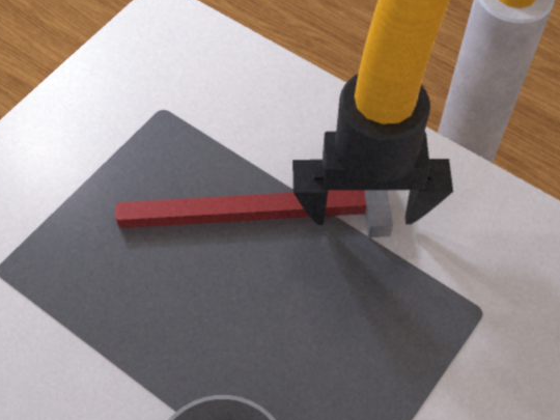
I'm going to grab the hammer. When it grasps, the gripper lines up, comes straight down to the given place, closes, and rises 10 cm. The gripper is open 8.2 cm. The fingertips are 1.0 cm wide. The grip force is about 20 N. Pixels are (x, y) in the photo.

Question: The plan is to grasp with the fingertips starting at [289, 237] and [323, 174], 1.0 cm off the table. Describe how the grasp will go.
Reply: It swings in the fingers, since they grip too far from its center of mass.
